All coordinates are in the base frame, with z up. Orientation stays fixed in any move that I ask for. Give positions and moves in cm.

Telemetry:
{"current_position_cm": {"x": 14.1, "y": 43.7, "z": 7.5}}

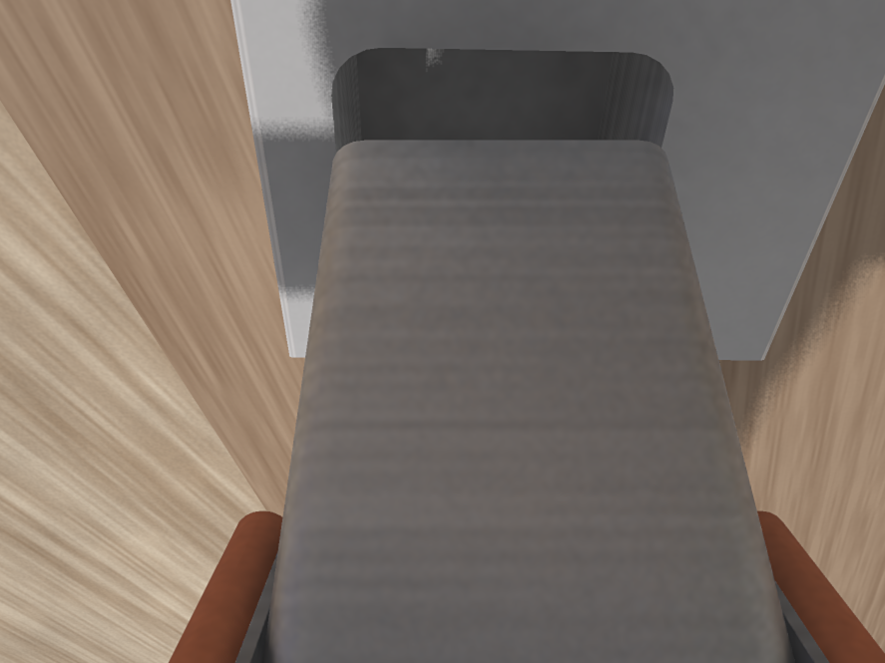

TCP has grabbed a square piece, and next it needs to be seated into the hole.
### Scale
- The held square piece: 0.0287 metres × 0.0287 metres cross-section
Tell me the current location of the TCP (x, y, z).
{"x": 14.1, "y": 43.7, "z": 7.5}
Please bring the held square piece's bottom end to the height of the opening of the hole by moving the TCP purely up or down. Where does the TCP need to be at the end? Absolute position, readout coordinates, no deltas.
{"x": 14.1, "y": 43.7, "z": 6.7}
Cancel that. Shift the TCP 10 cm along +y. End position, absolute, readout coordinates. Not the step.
{"x": 14.1, "y": 53.7, "z": 7.5}
